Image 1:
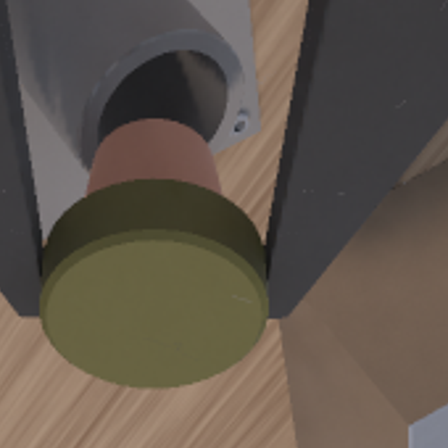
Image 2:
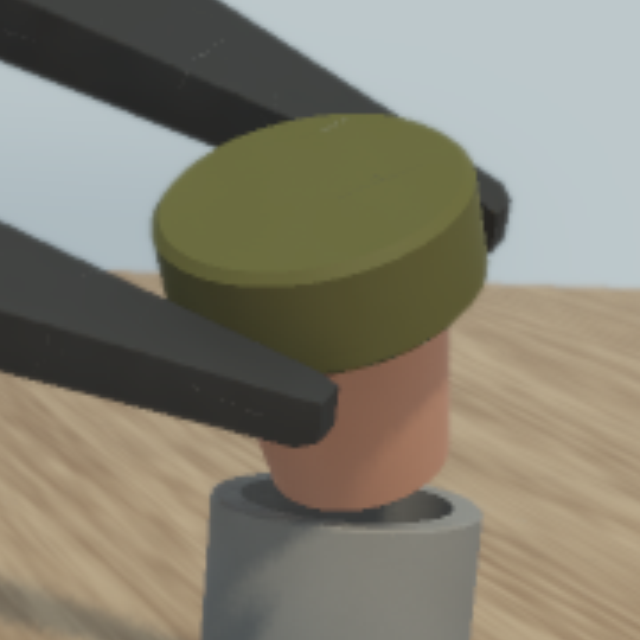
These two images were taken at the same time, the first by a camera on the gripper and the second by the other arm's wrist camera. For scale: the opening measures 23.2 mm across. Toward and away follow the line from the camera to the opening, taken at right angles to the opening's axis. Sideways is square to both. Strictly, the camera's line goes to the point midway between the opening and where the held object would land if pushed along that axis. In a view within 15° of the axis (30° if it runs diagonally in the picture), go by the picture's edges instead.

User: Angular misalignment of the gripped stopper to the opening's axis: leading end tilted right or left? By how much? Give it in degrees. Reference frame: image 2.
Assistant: right, 13°

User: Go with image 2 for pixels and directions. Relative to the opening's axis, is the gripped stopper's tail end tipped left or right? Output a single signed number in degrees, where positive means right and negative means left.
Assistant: -13

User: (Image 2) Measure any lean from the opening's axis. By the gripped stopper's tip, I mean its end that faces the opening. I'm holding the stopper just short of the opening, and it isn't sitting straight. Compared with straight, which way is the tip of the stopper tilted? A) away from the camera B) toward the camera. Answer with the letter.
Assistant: A

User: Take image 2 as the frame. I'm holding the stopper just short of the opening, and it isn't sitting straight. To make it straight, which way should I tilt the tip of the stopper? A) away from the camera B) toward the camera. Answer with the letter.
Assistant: B

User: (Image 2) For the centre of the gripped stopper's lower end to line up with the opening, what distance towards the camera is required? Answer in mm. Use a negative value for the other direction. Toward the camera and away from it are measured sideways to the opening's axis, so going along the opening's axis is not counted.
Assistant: -6
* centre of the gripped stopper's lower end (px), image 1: (153, 168)
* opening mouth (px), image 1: (163, 118)
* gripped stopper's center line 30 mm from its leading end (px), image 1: (153, 310)
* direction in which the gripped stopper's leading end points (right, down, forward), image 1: [0.01, -0.82, 0.58]
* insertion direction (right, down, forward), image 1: [-0.45, -0.72, 0.53]
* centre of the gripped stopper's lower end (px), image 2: (359, 456)
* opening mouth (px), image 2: (346, 499)
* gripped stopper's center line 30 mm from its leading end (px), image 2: (313, 205)
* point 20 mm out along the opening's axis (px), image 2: (362, 313)
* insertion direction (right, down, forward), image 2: [-0.07, 0.96, 0.29]
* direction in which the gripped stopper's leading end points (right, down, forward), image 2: [0.18, 0.75, 0.63]
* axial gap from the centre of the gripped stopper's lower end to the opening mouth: 6 mm
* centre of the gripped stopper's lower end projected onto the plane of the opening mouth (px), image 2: (355, 511)
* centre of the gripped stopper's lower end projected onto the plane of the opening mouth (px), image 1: (136, 147)
